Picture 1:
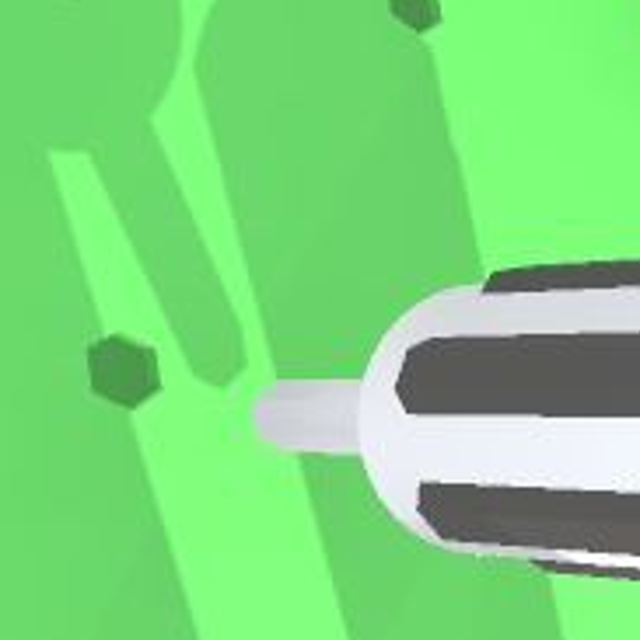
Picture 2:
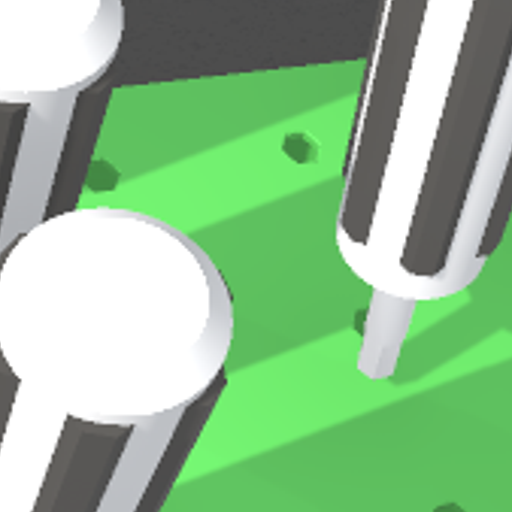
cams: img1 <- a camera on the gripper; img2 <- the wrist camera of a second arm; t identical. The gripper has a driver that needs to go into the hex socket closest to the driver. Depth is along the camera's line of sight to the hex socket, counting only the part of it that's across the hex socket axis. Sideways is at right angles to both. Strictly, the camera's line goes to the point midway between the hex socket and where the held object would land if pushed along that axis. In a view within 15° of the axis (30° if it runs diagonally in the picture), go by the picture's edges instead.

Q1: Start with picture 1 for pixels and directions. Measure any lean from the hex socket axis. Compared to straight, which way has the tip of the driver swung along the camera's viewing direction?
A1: Away from the camera

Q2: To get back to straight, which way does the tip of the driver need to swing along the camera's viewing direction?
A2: Toward the camera

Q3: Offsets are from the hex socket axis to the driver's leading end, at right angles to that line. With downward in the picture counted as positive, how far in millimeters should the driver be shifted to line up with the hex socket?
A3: -6.8 mm

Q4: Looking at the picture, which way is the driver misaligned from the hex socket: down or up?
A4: Down

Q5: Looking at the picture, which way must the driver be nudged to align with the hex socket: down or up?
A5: Up

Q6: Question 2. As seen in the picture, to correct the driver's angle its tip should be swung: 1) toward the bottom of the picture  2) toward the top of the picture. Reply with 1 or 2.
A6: 1

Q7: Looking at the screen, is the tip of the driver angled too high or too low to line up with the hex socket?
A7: Too high

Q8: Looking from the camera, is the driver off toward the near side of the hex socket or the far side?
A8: Far side
